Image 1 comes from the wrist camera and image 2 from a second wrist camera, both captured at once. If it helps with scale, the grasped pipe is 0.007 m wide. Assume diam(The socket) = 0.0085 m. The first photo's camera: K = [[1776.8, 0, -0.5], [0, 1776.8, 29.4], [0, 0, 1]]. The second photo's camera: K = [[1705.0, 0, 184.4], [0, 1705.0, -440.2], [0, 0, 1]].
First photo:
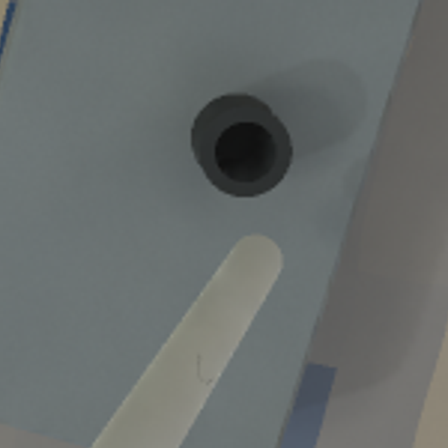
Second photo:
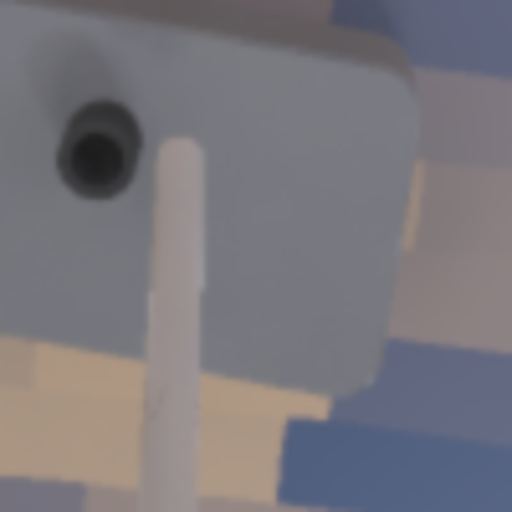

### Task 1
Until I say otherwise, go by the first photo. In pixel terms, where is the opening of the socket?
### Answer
x=245, y=152
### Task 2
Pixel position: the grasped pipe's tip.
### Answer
x=256, y=259
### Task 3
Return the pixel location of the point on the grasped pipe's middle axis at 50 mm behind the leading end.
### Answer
x=183, y=373
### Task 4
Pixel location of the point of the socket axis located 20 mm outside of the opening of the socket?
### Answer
x=268, y=183
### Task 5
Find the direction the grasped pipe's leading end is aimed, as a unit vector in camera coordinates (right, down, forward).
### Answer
[0.29, -0.12, 0.95]
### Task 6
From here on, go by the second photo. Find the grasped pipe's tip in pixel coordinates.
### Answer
x=180, y=156
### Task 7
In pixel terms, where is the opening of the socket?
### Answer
x=96, y=160
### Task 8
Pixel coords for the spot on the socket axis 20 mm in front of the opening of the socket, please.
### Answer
x=82, y=204
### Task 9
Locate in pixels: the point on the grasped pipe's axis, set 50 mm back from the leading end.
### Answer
x=171, y=398
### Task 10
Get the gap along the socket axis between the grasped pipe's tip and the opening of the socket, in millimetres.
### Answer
5.7 mm
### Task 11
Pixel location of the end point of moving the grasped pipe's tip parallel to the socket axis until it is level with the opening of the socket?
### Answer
x=182, y=145
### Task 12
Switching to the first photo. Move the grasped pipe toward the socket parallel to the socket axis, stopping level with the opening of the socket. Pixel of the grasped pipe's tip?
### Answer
x=250, y=249
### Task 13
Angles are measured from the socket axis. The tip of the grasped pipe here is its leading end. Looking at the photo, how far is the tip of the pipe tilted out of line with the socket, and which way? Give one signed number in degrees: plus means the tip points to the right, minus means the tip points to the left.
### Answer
17.3°
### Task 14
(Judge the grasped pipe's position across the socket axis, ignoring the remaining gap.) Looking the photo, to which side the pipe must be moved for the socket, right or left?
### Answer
Left
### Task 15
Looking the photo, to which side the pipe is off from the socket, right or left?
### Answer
Right
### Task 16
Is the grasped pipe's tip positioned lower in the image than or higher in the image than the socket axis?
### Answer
lower
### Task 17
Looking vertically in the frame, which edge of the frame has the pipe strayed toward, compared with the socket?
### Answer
The bottom edge
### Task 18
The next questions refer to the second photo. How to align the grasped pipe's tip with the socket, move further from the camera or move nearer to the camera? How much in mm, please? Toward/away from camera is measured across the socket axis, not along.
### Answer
further, 5.8 mm
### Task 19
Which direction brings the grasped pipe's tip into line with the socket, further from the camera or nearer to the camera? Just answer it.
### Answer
further
